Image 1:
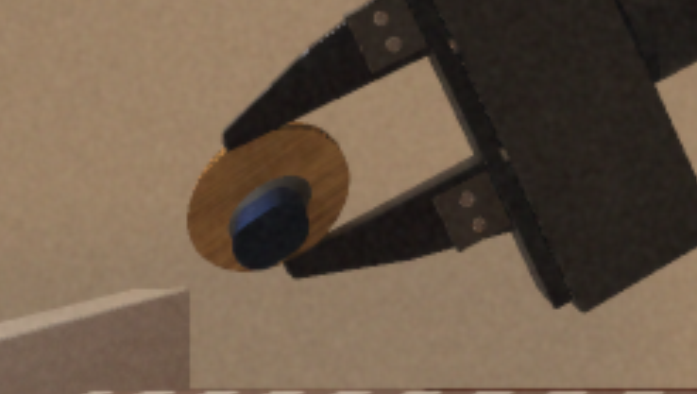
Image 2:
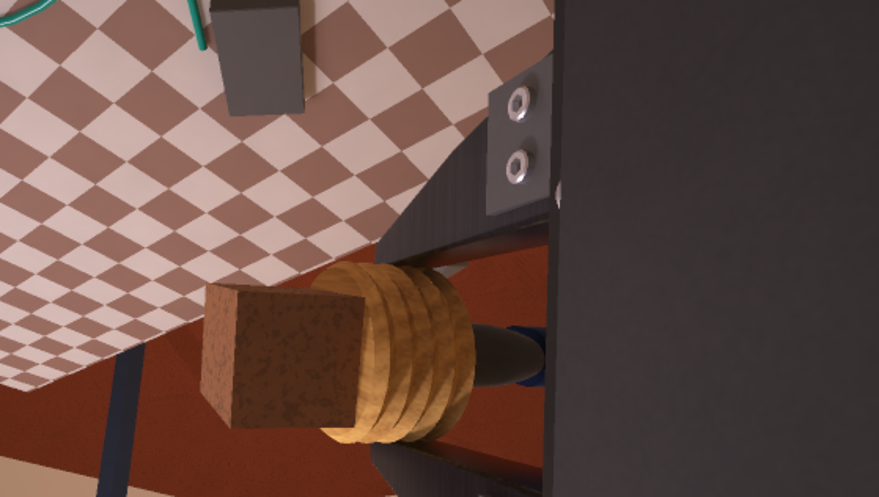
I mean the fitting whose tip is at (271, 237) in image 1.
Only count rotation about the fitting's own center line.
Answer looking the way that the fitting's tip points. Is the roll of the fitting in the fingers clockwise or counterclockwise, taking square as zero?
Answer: clockwise

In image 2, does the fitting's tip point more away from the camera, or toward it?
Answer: away

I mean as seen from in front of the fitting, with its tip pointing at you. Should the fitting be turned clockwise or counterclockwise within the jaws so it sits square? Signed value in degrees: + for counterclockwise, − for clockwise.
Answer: -8

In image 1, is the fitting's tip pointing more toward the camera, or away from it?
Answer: toward
